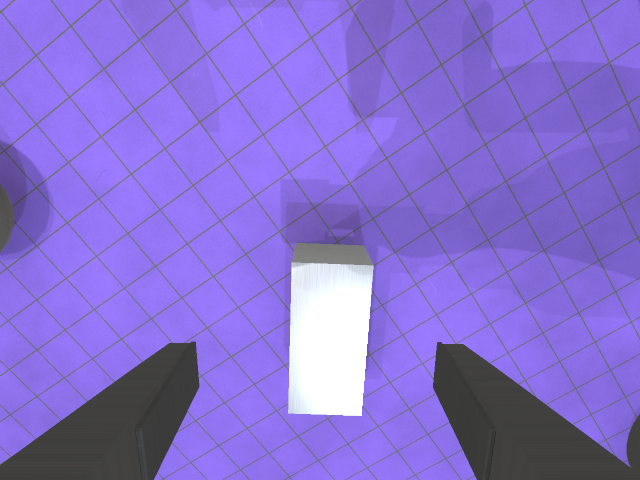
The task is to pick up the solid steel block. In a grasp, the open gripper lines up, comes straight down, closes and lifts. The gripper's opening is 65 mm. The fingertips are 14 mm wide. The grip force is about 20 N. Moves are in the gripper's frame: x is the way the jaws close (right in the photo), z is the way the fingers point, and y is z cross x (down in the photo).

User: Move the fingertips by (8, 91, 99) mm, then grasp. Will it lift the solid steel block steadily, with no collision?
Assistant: No.

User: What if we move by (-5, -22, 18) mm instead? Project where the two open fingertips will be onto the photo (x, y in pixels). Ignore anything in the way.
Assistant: (196, 265) and (407, 266)

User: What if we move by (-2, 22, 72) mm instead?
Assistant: (244, 317) and (380, 318)

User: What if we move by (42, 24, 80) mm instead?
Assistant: (335, 315) and (465, 315)
